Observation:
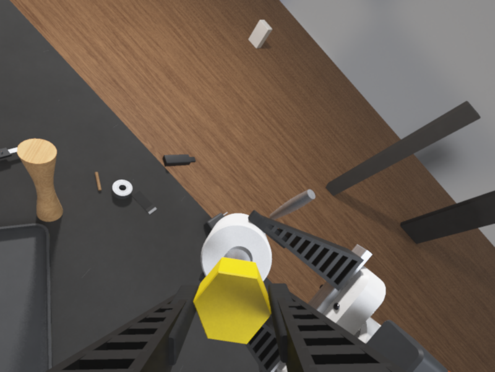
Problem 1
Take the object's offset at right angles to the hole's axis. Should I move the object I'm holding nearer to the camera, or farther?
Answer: I should move it farther.

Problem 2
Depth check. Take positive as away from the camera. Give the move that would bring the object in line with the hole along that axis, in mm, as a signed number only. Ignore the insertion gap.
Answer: +5

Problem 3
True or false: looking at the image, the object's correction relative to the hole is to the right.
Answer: True

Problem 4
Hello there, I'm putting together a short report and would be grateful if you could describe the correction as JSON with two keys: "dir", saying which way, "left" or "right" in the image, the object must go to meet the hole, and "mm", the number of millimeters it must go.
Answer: {"dir": "right", "mm": 1}
